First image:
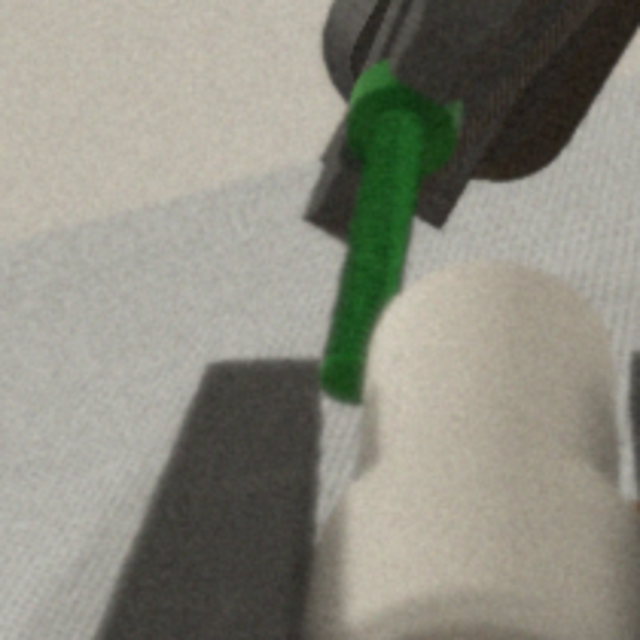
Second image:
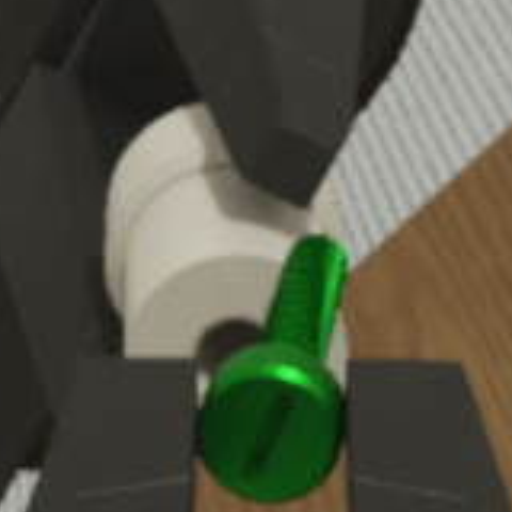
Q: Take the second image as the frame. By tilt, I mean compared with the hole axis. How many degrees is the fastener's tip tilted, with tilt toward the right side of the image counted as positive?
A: 8°

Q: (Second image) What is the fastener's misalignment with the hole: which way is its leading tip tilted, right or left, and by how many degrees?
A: Right, 8 degrees

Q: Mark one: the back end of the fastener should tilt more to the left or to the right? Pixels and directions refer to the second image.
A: right

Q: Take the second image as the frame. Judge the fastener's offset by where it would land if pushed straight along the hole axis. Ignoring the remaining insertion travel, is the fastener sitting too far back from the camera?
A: No.

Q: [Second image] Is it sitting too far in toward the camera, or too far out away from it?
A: Too far in toward the camera

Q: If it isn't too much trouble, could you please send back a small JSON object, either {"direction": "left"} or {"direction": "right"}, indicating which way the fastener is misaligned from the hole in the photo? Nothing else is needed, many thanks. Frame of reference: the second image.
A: {"direction": "right"}

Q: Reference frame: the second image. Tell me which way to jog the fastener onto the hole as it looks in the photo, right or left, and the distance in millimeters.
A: Left, 6.0 millimeters

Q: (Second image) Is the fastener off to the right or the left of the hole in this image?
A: The right

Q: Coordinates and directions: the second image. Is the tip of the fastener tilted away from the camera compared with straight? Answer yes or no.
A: yes

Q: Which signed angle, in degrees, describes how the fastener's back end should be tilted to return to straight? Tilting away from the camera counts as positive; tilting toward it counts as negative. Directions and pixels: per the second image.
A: +2°

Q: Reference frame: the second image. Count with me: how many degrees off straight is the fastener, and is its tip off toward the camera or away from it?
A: 2 degrees, away from the camera.
